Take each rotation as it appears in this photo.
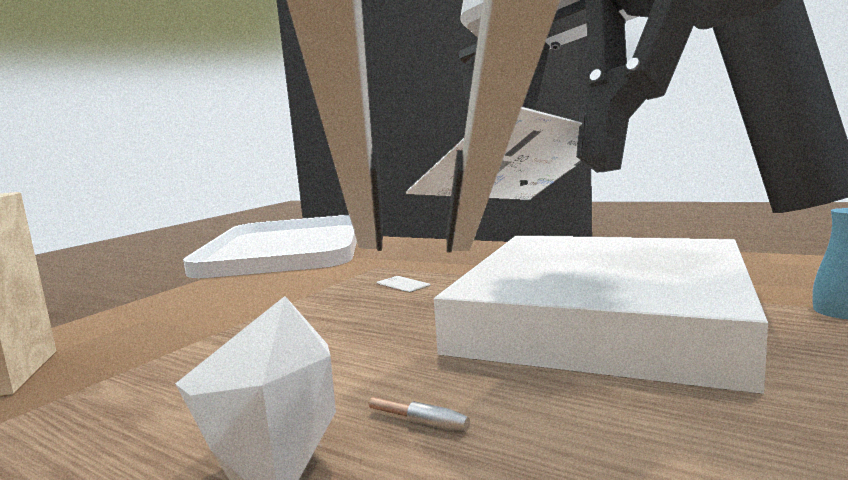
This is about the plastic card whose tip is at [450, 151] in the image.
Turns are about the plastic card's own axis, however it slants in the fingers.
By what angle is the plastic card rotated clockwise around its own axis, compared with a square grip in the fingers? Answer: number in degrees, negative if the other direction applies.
-26
